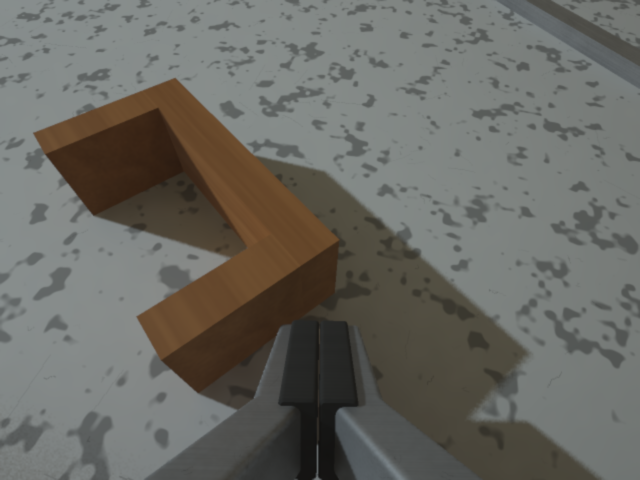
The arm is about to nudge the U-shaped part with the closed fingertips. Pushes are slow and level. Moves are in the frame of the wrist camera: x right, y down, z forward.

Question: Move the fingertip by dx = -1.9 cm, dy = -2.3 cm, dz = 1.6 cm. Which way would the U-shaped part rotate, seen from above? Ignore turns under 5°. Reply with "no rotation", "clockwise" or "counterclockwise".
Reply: no rotation

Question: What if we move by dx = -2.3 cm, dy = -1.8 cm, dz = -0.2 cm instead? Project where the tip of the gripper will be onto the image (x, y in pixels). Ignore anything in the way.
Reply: [232, 286]

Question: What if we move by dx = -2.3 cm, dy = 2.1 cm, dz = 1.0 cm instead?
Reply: [241, 410]

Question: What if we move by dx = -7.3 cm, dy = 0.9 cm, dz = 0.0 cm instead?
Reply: [50, 384]

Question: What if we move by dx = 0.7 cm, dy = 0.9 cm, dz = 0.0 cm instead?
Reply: [345, 383]

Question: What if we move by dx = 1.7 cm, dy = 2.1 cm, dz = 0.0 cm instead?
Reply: [382, 429]

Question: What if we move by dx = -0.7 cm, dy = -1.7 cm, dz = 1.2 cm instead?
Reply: [295, 284]
